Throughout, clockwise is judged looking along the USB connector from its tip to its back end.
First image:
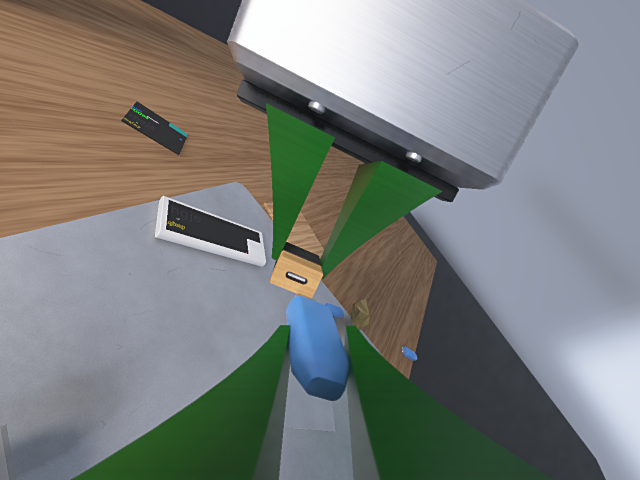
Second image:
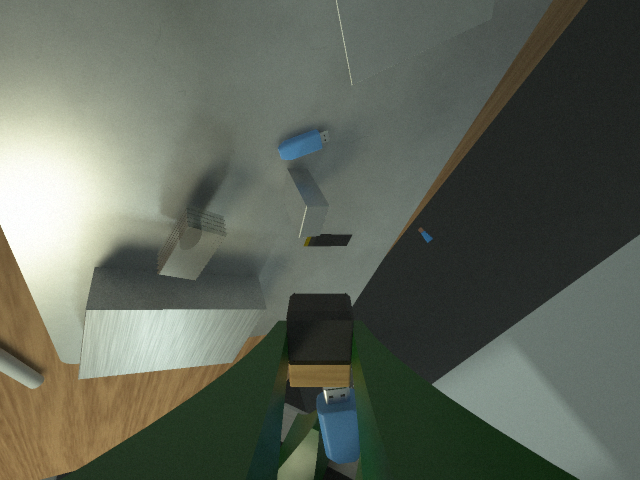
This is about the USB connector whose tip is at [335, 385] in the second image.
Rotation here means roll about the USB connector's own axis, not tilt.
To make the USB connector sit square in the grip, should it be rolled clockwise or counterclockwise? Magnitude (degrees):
27.4° clockwise
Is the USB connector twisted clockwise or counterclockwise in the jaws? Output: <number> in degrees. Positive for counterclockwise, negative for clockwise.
27.4
